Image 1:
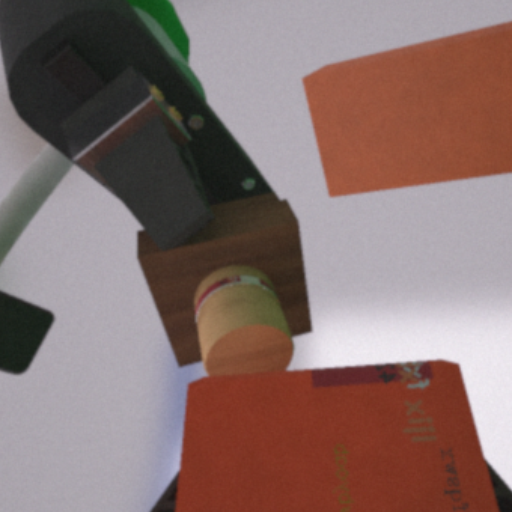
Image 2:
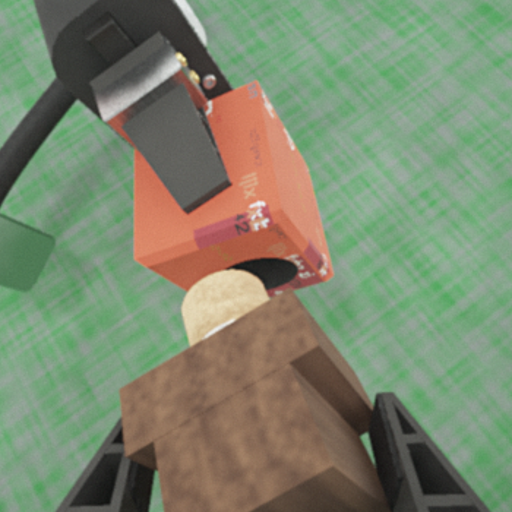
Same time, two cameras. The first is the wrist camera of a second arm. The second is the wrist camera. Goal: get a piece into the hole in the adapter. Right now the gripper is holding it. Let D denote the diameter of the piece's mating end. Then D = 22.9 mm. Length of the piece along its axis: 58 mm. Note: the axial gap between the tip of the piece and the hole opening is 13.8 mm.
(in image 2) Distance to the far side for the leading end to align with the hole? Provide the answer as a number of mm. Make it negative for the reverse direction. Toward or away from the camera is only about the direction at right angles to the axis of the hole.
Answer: 18

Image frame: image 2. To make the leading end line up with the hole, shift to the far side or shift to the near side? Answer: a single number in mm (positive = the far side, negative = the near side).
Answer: 18

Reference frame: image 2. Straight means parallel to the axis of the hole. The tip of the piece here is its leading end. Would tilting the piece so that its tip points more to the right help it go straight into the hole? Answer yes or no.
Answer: yes

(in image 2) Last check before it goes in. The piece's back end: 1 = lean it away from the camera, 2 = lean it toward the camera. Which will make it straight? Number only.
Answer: 1

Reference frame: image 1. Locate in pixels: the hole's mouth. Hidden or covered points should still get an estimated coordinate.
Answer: [341, 411]

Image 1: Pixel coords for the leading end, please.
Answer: [250, 359]

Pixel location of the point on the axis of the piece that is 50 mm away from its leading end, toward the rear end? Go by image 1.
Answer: [223, 255]

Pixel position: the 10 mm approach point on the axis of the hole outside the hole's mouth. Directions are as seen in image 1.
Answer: [337, 372]

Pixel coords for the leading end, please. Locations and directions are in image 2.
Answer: [223, 299]

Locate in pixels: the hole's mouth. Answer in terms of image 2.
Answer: [258, 276]

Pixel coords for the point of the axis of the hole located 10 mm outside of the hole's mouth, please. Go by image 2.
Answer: [262, 305]

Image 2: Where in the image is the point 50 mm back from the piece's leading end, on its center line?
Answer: [287, 489]

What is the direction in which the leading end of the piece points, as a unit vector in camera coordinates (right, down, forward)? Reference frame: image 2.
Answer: [-0.29, -0.60, 0.75]

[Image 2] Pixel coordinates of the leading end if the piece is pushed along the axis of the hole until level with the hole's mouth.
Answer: [218, 254]

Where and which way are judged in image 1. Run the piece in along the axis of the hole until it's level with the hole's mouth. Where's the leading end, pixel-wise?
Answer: [249, 412]

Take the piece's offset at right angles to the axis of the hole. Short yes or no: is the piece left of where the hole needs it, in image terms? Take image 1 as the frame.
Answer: Yes

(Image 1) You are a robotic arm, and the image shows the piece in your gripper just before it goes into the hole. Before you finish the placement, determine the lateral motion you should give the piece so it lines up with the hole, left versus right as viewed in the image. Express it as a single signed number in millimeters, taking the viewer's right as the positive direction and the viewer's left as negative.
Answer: +21 mm
